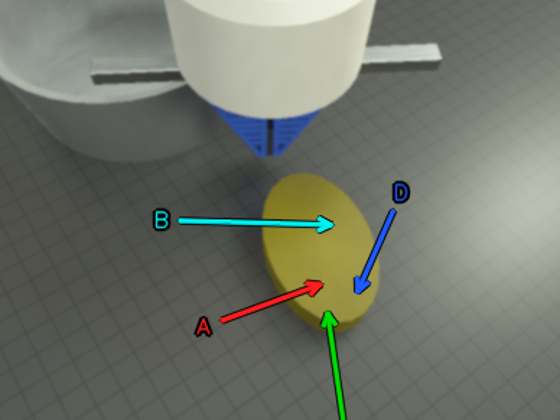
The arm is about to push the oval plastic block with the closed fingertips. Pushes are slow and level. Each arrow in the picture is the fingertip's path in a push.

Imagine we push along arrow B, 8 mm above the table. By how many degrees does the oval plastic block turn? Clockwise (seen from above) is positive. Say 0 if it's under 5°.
31
